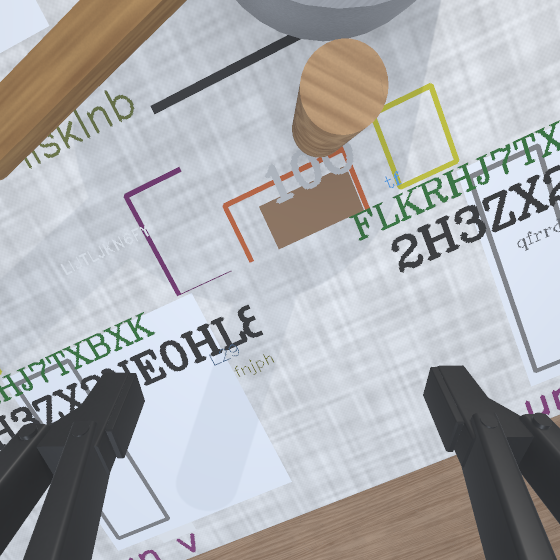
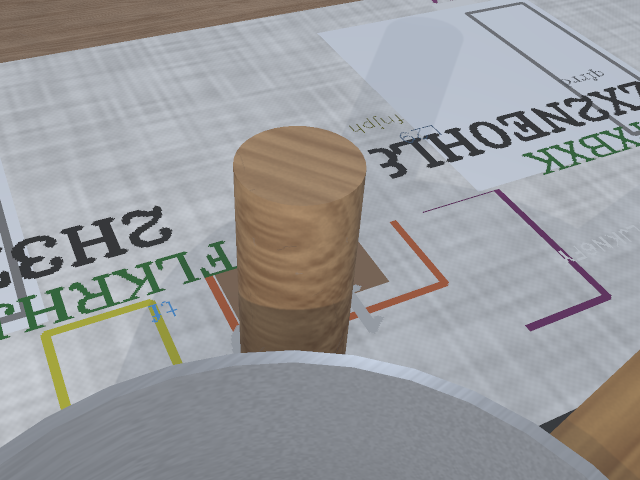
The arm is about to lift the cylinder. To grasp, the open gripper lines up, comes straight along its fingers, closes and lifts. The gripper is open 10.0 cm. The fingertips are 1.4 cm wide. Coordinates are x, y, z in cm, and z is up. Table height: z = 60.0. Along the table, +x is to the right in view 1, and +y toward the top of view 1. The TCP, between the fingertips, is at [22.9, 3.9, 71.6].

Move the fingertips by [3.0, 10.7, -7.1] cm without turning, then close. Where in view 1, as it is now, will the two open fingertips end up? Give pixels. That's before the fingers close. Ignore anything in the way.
[240, 105] and [451, 100]

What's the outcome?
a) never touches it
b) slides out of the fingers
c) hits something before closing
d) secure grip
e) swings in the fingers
d

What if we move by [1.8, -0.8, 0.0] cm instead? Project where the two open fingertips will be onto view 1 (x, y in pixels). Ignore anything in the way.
[193, 408] and [474, 402]

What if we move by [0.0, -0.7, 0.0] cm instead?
[142, 404] and [424, 398]

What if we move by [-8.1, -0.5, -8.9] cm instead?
[58, 319] and [229, 315]

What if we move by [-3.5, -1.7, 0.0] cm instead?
[48, 430] and [325, 424]

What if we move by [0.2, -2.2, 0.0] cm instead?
[152, 442] and [426, 436]

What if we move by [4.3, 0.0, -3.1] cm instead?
[267, 351] and [498, 346]

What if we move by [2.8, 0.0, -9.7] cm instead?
[245, 307] and [411, 303]

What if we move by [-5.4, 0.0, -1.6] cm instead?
[18, 366] and [273, 361]
